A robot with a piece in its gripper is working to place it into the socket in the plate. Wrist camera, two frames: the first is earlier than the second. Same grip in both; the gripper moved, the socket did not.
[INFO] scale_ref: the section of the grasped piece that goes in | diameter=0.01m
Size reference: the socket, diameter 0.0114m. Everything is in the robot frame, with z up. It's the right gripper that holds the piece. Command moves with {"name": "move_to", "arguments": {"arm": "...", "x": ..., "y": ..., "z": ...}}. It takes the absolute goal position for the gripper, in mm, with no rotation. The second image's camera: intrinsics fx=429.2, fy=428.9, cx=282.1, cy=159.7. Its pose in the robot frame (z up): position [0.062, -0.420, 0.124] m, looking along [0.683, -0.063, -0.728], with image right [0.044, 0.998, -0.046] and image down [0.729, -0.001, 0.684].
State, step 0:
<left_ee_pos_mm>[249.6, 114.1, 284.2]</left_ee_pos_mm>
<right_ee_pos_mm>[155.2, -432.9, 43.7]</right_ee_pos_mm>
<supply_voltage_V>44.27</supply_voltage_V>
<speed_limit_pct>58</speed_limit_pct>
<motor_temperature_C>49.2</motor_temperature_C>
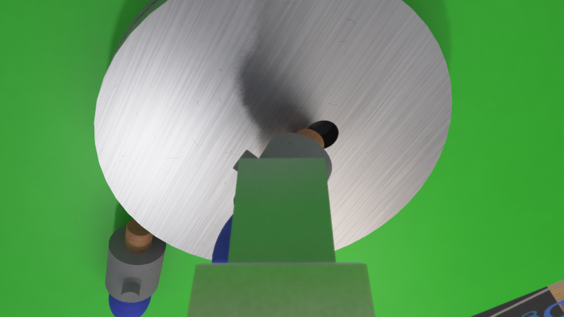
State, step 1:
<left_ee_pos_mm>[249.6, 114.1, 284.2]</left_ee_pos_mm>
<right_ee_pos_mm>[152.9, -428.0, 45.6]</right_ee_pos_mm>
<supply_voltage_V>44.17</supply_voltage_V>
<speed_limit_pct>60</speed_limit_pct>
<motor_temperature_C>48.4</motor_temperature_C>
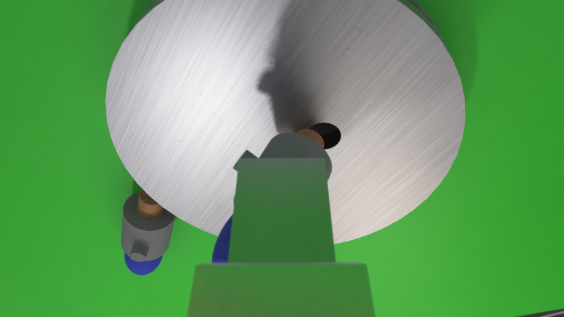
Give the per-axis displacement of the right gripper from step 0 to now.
[-2.3, 4.9, 1.9]
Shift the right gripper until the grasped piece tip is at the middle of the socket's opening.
{"name": "move_to", "arguments": {"arm": "right", "x": 153.3, "y": -423.6, "z": 43.2}}
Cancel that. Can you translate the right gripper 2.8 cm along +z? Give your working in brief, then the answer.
Now at [152.9, -428.0, 45.6]
Move by [0.0, 0.0, 28.0]
x: 152.9 + 0.0 = 152.9
y: -428.0 + 0.0 = -428.0
z: 45.6 + 28.0 = 73.6
Answer: {"name": "move_to", "arguments": {"arm": "right", "x": 152.9, "y": -428.0, "z": 73.6}}
